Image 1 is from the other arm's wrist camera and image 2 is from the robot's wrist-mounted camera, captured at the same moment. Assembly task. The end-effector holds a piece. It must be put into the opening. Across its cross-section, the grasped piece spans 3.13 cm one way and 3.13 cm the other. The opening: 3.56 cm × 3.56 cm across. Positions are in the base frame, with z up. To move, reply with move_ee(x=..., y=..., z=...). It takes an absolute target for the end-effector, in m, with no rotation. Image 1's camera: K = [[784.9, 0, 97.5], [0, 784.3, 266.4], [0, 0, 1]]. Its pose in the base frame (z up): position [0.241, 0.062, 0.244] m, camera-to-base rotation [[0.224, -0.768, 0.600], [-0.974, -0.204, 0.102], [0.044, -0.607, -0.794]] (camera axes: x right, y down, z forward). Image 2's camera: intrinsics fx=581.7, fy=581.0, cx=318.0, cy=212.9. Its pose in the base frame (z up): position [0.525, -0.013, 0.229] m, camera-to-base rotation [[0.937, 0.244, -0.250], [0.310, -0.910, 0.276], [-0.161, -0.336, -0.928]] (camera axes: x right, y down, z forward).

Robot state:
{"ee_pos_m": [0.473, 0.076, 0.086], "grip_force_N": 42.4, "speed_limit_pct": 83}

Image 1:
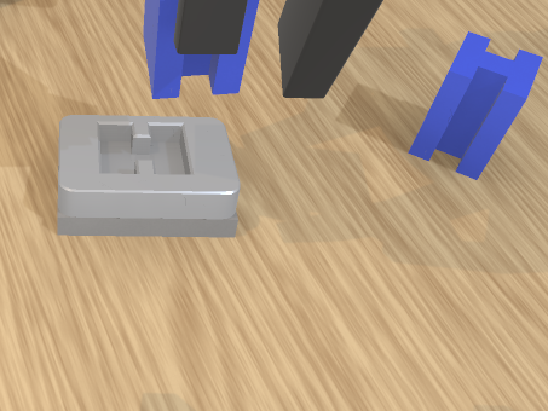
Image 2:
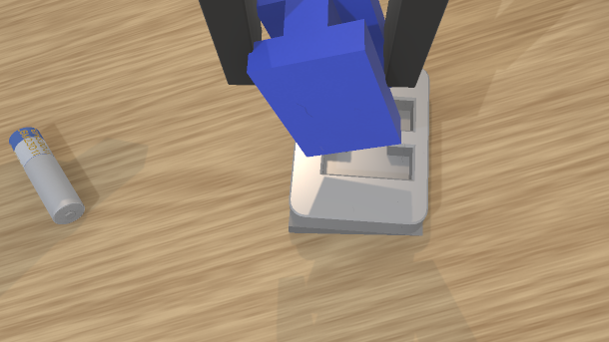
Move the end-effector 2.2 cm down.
move_ee(x=0.473, y=0.076, z=0.064)
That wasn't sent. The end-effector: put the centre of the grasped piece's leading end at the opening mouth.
move_ee(x=0.471, y=0.089, z=0.042)
